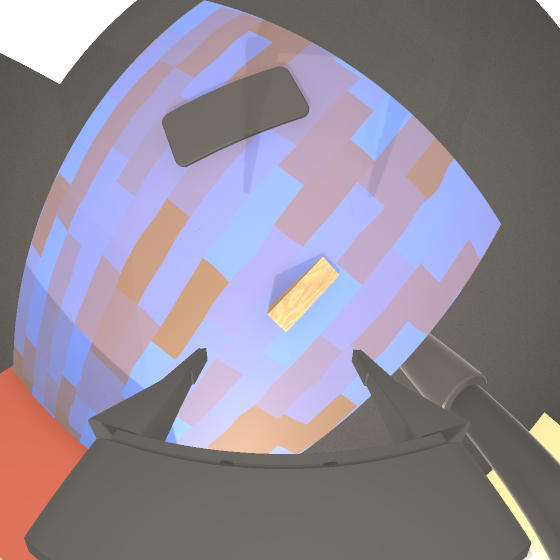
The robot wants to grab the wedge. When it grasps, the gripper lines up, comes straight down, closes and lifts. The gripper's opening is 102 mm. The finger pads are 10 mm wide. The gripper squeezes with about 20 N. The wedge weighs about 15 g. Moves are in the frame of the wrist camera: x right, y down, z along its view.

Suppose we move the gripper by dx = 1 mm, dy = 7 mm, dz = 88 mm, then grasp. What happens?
The fingers miss it, and close on air.

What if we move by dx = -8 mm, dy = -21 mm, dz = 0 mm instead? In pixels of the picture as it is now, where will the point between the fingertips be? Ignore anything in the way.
[267, 327]

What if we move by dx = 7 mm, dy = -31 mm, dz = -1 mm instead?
[290, 312]

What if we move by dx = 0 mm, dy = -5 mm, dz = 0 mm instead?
[279, 349]

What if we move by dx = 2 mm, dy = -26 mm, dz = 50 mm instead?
[281, 310]
